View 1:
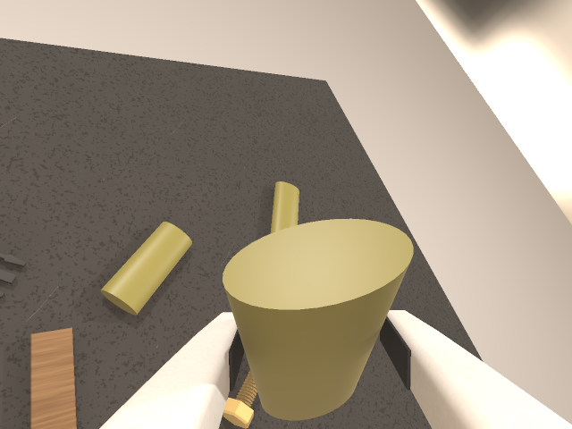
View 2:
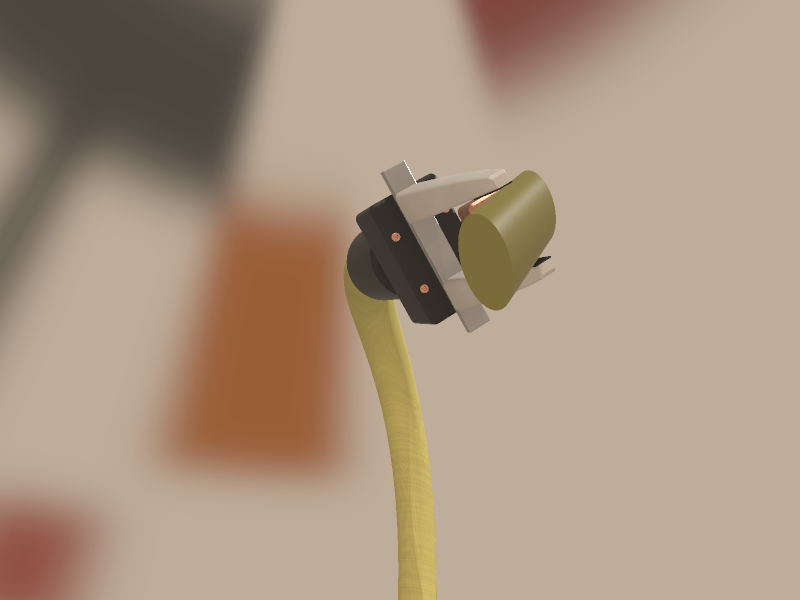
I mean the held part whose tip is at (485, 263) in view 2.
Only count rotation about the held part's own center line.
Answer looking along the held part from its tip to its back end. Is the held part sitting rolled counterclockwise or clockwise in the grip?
clockwise

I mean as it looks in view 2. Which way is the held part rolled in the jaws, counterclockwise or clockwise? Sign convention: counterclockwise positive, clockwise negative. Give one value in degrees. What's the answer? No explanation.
-13
